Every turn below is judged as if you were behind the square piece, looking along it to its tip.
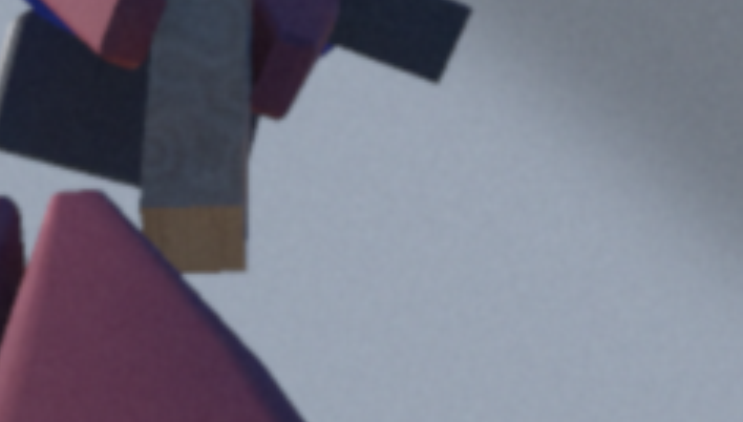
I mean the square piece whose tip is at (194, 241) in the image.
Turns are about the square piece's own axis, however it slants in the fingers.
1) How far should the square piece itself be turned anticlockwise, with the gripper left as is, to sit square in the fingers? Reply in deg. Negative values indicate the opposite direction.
27
